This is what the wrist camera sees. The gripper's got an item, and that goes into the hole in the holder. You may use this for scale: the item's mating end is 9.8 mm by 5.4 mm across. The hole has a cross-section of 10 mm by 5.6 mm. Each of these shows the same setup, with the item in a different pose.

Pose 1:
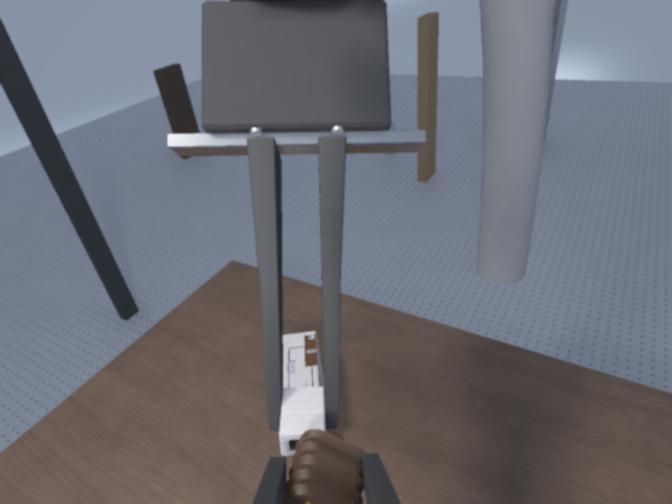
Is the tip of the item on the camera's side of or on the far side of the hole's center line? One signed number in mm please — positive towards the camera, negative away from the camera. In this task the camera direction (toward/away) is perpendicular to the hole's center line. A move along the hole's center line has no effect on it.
6.2
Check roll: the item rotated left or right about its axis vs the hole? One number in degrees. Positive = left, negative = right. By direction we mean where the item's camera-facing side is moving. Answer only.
-26.1
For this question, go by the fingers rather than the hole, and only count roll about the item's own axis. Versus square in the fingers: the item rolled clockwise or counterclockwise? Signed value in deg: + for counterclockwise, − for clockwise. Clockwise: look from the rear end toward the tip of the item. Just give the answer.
-26.6
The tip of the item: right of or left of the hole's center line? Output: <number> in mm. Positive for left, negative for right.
-11.9
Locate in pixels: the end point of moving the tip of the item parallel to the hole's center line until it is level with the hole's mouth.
[334, 433]

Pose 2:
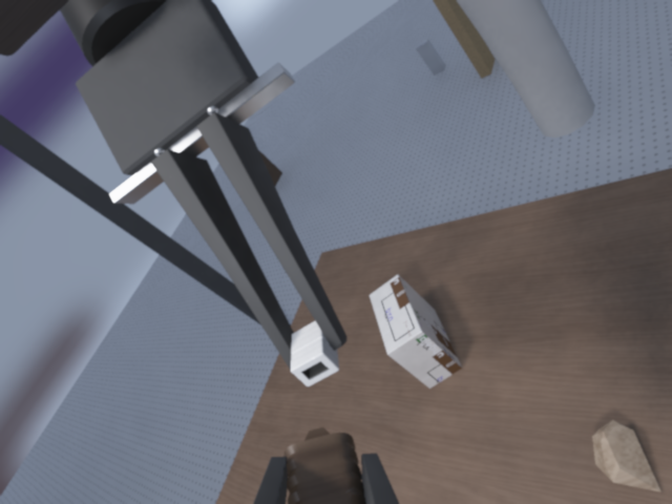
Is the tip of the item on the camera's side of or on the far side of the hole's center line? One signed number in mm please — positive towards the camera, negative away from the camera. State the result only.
0.0
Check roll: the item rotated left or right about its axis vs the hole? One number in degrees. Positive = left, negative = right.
-23.8
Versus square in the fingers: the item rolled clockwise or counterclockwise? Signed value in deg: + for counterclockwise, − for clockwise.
10.4
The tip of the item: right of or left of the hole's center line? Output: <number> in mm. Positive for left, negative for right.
0.0
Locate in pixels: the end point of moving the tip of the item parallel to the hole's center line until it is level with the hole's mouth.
[315, 370]

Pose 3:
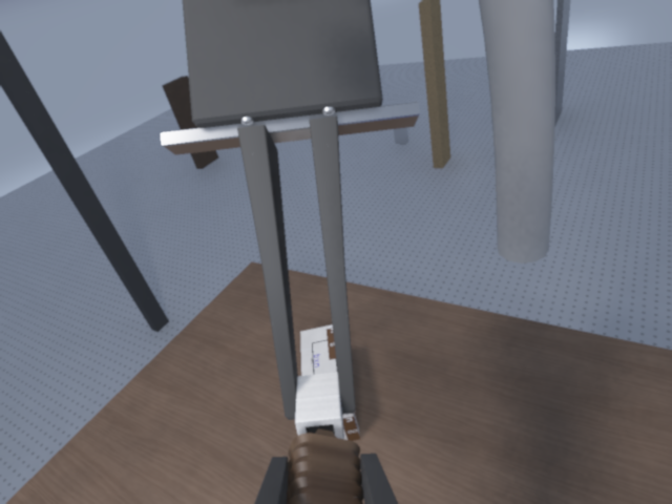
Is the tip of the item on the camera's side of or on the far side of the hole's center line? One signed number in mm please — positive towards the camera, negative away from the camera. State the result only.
0.6
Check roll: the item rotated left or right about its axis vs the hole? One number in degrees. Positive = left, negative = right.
-23.1
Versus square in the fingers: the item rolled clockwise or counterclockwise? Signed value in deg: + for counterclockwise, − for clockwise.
-17.2
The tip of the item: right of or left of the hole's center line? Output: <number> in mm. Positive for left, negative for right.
-1.4
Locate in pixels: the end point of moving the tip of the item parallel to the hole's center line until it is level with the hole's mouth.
[323, 429]

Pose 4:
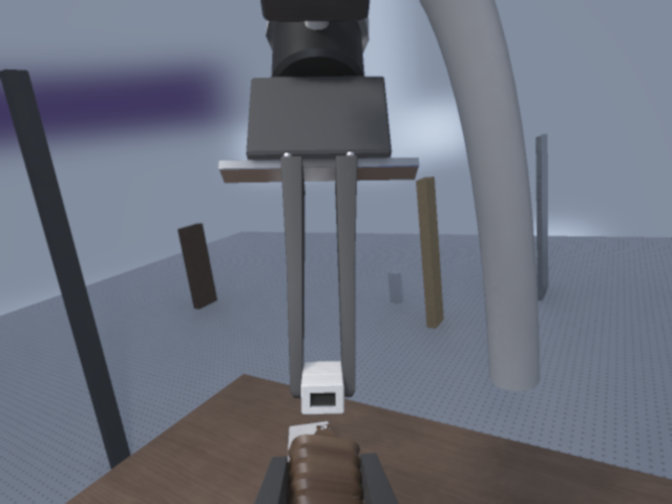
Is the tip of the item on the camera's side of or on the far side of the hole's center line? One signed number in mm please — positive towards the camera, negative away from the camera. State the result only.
-4.1
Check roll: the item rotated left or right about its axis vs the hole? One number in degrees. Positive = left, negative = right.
-15.3
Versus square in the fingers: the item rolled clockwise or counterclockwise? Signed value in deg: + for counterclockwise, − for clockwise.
-15.3
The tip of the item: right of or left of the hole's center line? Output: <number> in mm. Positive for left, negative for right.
-0.3
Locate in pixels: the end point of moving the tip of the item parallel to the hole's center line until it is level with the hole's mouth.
[323, 408]

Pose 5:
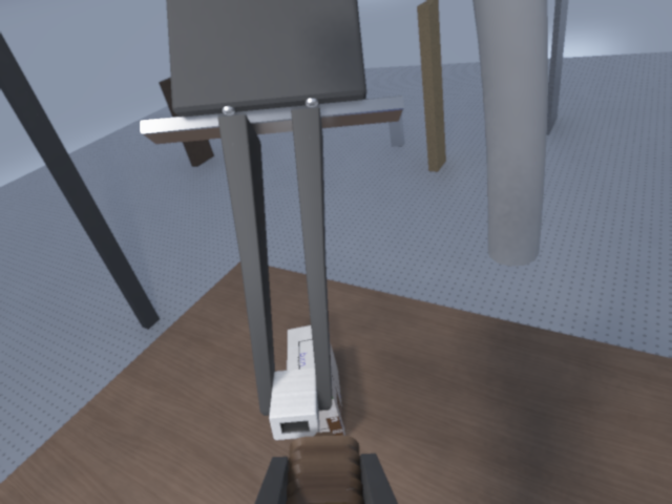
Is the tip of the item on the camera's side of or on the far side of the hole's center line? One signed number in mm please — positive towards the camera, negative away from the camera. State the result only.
-3.9
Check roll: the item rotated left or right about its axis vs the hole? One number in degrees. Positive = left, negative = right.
-4.5
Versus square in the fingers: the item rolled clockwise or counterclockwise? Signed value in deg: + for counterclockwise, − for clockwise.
0.0
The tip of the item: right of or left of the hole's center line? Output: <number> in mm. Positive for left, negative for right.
-11.0
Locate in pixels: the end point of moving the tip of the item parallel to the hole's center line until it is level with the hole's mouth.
[324, 433]

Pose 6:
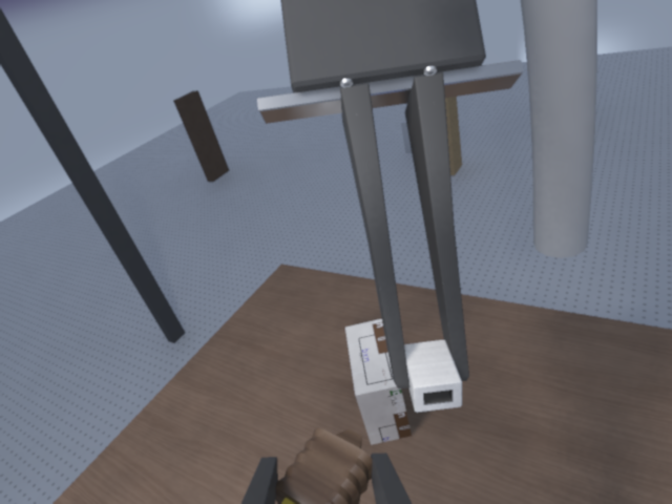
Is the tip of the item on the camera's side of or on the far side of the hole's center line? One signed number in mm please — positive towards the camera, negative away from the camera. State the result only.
-8.3
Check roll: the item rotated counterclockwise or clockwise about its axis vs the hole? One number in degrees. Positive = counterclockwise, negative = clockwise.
-4.7
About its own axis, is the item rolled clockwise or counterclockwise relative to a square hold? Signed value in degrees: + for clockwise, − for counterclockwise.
-4.9
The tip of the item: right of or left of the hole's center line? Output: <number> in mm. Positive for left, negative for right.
32.5
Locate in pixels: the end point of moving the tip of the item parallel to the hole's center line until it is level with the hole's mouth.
[354, 427]
